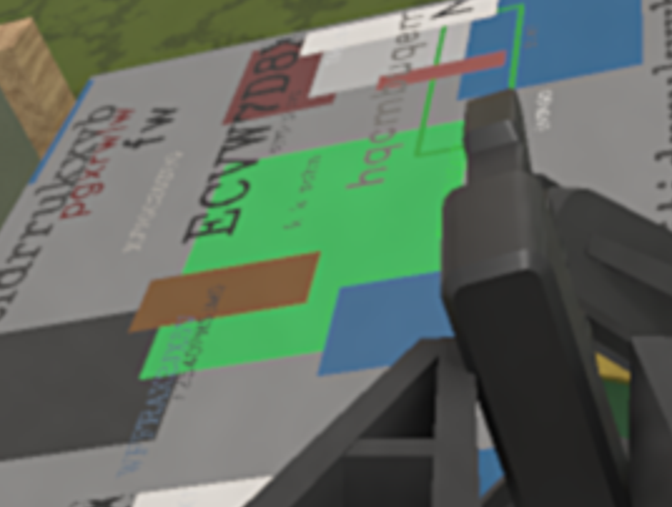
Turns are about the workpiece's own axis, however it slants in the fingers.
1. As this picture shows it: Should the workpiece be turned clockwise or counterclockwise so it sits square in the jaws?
clockwise
